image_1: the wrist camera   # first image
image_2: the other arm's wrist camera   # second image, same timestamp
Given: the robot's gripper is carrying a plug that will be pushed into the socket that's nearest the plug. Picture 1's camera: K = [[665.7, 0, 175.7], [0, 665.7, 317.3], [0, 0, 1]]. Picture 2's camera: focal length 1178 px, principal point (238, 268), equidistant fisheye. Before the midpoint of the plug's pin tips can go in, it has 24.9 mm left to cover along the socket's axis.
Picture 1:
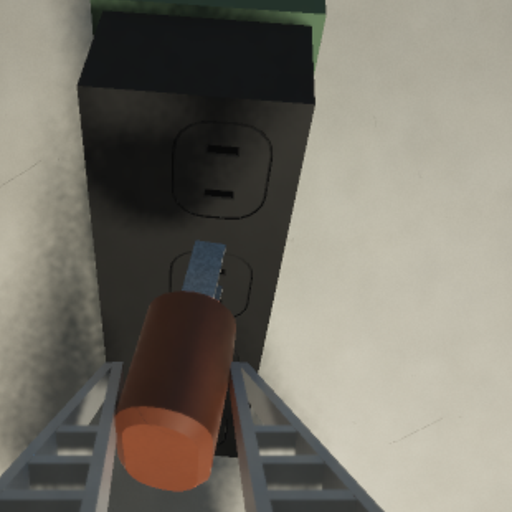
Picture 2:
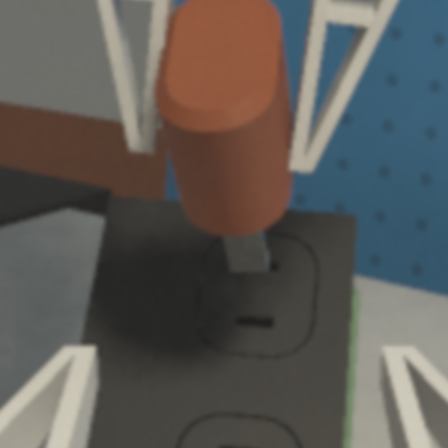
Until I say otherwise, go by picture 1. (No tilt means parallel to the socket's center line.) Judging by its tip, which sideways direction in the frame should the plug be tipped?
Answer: Left
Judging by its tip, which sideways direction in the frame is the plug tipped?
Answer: Right
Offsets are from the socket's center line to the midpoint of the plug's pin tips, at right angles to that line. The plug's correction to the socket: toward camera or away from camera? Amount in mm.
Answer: Toward camera, 4.5 mm.
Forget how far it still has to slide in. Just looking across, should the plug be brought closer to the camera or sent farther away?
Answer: closer
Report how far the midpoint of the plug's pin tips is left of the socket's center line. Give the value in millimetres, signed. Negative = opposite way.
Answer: 0.4
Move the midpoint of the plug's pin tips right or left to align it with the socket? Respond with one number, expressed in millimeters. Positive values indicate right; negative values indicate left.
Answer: 0.4
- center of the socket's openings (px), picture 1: (220, 173)
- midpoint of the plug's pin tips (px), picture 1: (209, 264)
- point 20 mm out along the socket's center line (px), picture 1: (214, 233)
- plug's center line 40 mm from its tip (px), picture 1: (169, 426)
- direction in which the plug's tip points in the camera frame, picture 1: [0.21, -0.76, 0.61]
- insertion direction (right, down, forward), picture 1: [0.10, -0.78, 0.62]
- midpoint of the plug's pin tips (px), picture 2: (252, 237)
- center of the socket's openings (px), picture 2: (257, 292)
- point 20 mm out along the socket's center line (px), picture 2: (257, 232)
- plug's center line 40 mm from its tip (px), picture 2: (222, 78)
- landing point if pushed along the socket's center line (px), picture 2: (252, 312)
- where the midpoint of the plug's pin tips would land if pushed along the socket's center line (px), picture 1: (217, 188)
